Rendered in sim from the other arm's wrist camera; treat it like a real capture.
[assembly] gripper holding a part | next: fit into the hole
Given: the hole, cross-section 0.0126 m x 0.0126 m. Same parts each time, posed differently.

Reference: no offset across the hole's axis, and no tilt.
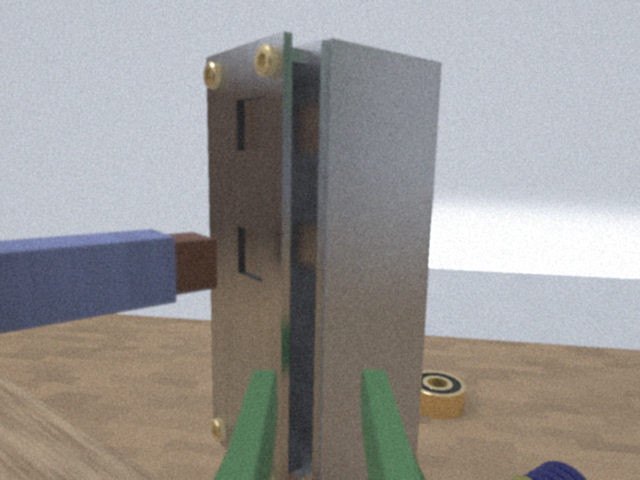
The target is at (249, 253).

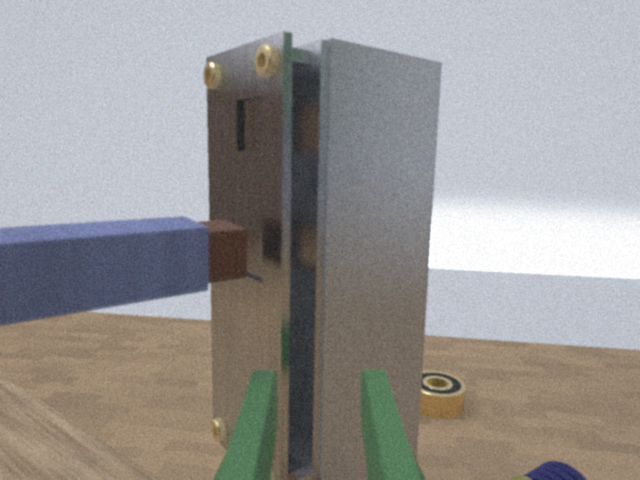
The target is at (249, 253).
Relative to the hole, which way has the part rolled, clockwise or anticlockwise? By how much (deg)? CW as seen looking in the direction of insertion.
Clockwise, 4°
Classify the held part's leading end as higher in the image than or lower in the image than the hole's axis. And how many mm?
Higher, 1.9 mm
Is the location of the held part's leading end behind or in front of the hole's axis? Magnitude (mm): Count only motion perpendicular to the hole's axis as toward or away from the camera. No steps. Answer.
In front, 3.2 mm
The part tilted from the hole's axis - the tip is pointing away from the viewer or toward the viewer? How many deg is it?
0°
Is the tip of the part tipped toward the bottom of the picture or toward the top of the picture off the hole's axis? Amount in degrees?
0°
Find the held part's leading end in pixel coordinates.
(235, 247)
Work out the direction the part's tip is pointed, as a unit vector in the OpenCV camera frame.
[0.78, -0.09, 0.61]
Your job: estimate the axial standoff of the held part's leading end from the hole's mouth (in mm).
5.4 mm

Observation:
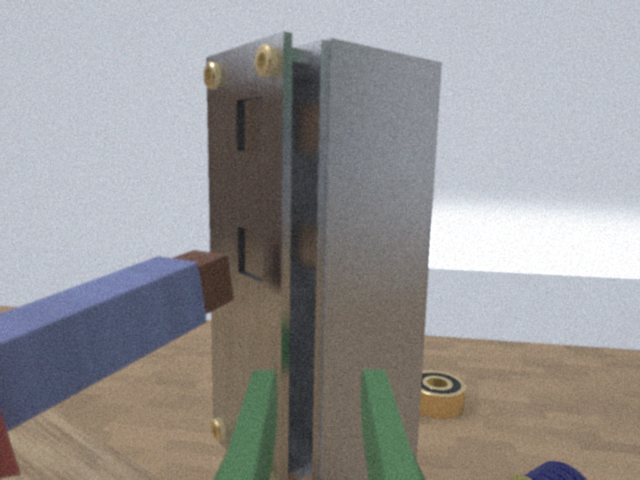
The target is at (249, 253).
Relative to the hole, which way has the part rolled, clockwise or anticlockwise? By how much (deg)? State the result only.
0°
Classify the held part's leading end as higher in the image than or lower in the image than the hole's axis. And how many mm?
Lower, 3.9 mm
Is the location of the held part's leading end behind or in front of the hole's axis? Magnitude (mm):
Behind, 3.6 mm
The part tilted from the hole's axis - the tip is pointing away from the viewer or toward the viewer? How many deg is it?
Away, 15°
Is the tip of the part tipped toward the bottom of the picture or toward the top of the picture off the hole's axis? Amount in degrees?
Up, 13°
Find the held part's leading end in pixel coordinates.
(214, 273)
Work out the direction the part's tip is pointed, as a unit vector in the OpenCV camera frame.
[0.56, -0.28, 0.78]
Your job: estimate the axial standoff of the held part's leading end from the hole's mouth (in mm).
8.5 mm

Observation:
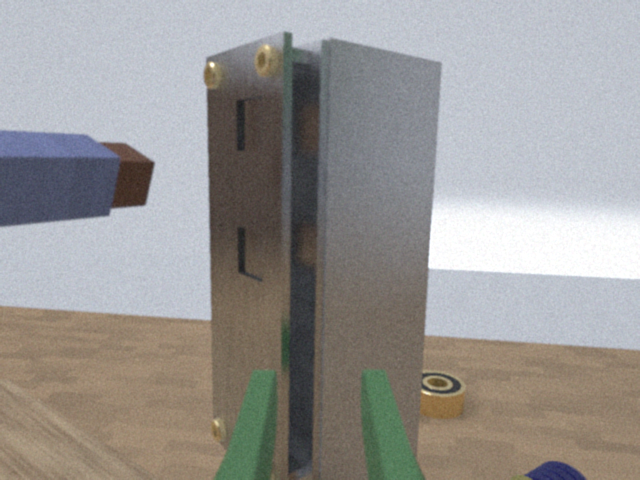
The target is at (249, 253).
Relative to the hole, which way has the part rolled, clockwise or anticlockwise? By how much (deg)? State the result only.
Clockwise, 22°
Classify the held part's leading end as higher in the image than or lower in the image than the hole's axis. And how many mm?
Higher, 21.7 mm
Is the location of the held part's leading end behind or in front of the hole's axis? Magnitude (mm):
Behind, 15.0 mm
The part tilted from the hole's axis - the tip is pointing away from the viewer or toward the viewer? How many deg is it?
Away, 18°
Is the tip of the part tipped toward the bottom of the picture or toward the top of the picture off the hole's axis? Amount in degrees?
Up, 2°
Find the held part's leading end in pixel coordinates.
(137, 174)
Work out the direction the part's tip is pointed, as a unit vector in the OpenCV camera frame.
[0.56, -0.13, 0.82]
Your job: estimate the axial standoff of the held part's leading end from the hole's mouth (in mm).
21.7 mm

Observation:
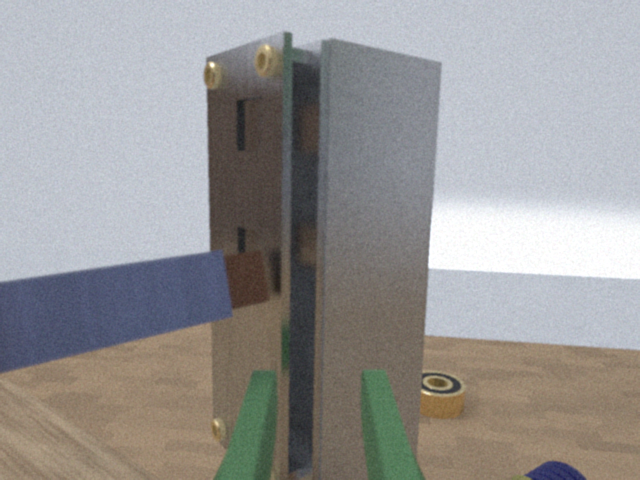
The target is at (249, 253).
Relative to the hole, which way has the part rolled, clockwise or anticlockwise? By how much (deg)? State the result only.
Anticlockwise, 15°
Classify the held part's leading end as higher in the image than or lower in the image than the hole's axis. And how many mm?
Lower, 5.8 mm
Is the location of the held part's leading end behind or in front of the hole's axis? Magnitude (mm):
In front, 7.3 mm
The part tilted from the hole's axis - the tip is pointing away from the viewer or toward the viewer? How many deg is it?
0°
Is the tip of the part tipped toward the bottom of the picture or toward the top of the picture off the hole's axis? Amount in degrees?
Up, 2°
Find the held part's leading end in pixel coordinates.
(253, 276)
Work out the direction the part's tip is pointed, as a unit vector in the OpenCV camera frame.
[0.78, -0.12, 0.62]
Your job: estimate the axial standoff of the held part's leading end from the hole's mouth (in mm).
3.9 mm

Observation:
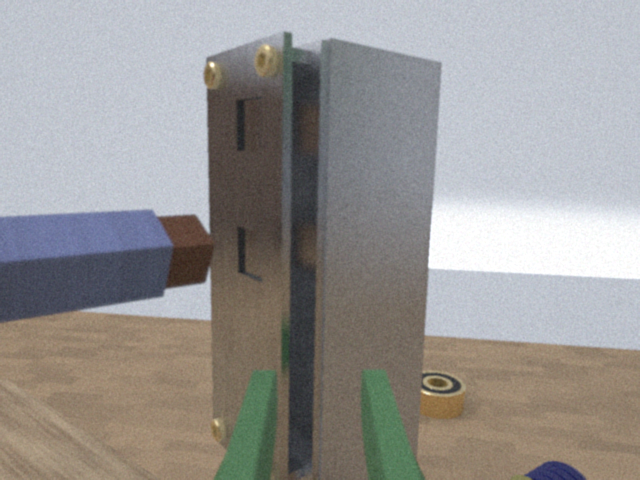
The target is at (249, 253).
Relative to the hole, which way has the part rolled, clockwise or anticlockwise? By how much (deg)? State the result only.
Clockwise, 28°
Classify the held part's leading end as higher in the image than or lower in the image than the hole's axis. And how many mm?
Higher, 2.7 mm
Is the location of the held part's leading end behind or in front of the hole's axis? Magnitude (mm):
In front, 0.7 mm
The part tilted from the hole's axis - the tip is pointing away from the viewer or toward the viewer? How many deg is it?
Toward, 1°
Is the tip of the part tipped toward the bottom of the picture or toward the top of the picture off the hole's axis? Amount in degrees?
0°
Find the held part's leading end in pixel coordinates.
(201, 248)
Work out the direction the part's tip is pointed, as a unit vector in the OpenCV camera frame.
[0.79, -0.09, 0.60]
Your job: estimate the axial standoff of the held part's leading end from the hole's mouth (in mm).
13.1 mm

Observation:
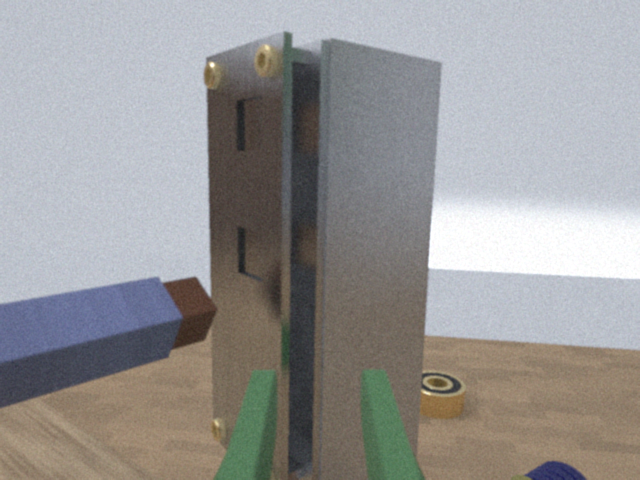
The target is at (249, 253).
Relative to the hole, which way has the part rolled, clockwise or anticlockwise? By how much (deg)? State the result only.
Clockwise, 33°
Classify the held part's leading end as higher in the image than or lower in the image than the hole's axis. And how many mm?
Lower, 11.8 mm
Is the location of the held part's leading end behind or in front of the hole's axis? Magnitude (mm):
Behind, 9.4 mm
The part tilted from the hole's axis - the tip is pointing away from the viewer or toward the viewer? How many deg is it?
Away, 6°
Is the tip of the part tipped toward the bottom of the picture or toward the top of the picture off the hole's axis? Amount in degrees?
Up, 2°
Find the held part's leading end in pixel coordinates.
(201, 308)
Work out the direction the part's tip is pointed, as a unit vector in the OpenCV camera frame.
[0.72, -0.11, 0.69]
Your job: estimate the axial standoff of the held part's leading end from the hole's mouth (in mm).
10.9 mm
